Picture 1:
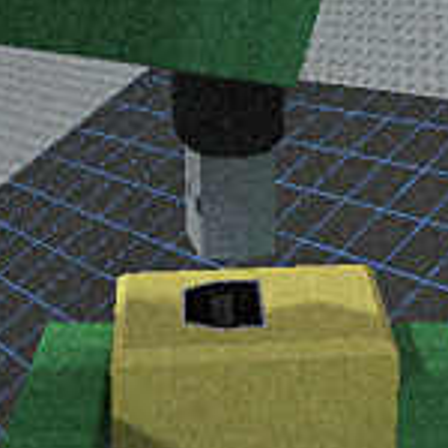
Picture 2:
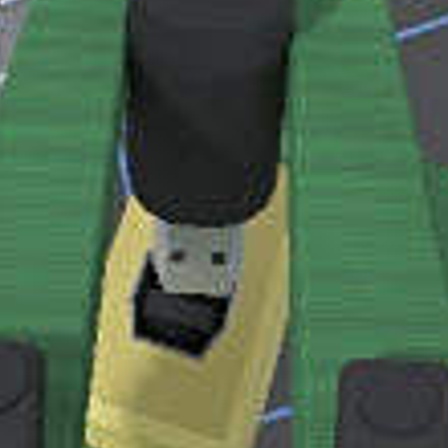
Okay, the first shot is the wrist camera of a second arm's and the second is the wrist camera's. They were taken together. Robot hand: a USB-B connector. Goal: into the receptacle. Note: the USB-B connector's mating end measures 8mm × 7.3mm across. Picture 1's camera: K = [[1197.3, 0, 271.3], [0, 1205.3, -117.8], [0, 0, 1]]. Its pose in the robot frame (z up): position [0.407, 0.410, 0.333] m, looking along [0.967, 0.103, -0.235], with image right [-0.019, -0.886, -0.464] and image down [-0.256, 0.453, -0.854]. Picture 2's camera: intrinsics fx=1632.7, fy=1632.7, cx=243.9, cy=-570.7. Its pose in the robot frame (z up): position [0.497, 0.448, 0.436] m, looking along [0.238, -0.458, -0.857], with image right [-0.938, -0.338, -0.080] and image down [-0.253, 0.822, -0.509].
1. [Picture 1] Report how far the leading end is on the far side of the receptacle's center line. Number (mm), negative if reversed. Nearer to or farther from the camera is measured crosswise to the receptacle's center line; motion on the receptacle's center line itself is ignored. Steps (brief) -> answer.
Picture 1: leading end at (227, 242), receptacle at (222, 304)
Picture 2: leading end at (198, 255), receptacle at (180, 304)
Let g be the gap along the axis, d the offset away from picture 1's camera, and s the offset to the right in picture 1
s ≈ 0.5 mm
In picture 1 it looks 6.0 mm out along the axis: 0.85 g + 0.52 d = 6.0
In picture 2 it looks 1.4 mm across the axis (right is positive): -0.95 d + 0.3 s = 1.4
Solving: g = 7.9 mm, d = -1.3 mm
=> -1.3
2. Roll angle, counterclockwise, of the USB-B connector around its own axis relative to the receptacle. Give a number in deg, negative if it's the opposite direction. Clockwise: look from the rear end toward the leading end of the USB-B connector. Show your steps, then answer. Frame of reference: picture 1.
Across its leading end, its midline runs from (193, 248) to (261, 236)
Matched to the receptacle, that would run from (192, 243) to (263, 241)
So it's rolled about 14° counterclockwise
=> 14
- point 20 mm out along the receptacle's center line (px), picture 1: (222, 125)
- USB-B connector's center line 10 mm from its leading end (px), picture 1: (227, 151)
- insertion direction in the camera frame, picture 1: [-0.01, 0.98, 0.21]
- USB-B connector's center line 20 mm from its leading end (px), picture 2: (205, 113)
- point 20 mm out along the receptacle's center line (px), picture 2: (186, 171)
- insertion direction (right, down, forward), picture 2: [-0.05, 0.85, 0.53]
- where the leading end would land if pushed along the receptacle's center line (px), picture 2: (195, 304)
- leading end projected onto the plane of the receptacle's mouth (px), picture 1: (227, 311)
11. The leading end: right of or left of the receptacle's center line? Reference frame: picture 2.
right
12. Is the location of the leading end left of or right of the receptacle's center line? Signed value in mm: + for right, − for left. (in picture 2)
1.4
